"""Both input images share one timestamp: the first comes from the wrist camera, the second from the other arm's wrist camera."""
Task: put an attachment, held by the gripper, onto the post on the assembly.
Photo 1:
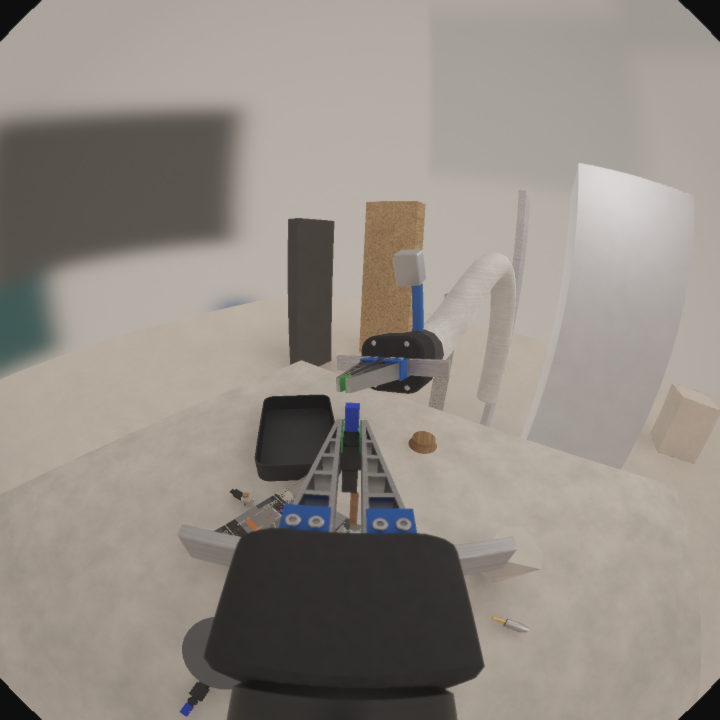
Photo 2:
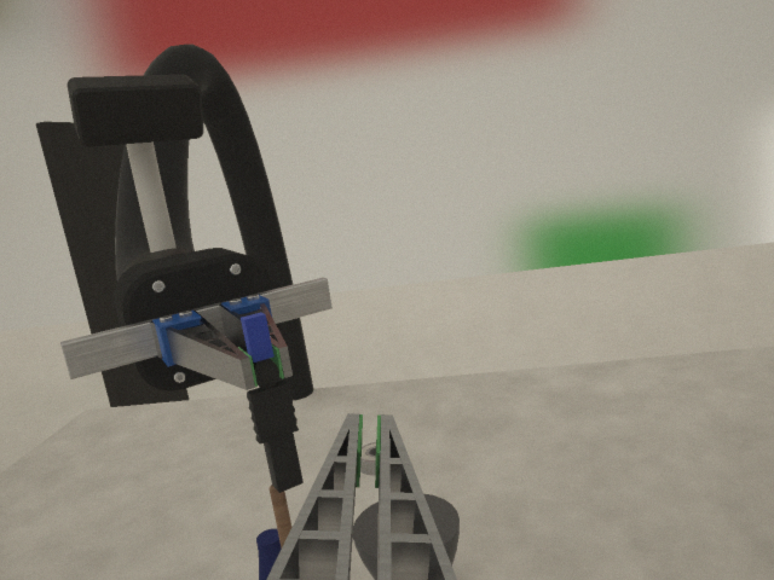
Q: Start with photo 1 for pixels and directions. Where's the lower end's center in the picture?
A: (349, 488)
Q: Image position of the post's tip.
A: (354, 492)
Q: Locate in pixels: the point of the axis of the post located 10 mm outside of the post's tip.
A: (355, 481)
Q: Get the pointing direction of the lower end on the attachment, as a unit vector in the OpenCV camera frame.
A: [-0.05, 0.91, 0.41]
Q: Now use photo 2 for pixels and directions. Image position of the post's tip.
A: (275, 484)
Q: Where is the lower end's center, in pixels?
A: (287, 484)
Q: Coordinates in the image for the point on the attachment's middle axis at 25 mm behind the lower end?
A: (274, 418)
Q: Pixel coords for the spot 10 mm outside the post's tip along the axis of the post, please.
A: (270, 459)
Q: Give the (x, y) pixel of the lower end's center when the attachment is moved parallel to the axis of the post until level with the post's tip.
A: (288, 484)
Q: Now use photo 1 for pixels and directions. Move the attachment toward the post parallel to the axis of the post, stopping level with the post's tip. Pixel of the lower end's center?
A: (349, 488)
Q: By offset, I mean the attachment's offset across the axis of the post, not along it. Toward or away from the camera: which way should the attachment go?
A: Toward the camera
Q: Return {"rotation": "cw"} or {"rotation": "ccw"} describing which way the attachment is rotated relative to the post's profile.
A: {"rotation": "ccw"}
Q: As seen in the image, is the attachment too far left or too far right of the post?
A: Too far left
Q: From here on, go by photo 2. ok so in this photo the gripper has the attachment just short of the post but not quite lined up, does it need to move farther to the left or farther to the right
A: farther to the left
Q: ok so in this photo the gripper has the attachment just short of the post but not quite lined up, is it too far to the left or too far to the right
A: too far to the right
